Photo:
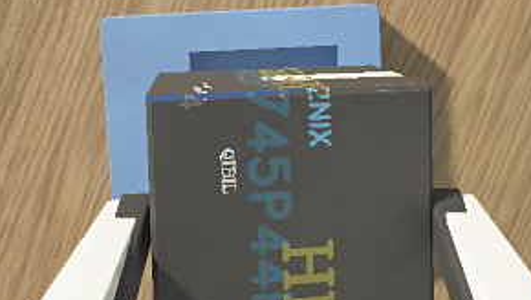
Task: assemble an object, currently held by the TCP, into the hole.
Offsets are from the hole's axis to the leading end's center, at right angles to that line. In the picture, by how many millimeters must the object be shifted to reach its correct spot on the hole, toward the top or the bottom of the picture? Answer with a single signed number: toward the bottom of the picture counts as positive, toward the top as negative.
+1.0 mm
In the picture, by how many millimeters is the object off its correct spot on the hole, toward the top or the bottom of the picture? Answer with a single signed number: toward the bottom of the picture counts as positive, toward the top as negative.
-1.0 mm
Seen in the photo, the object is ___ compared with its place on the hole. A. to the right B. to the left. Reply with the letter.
A
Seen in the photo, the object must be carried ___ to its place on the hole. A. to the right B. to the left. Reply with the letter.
B
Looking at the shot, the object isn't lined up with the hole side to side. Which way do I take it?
Left
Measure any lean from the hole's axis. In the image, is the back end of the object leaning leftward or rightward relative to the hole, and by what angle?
Rightward, 7.9°
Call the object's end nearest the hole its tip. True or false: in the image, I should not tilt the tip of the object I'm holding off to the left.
True
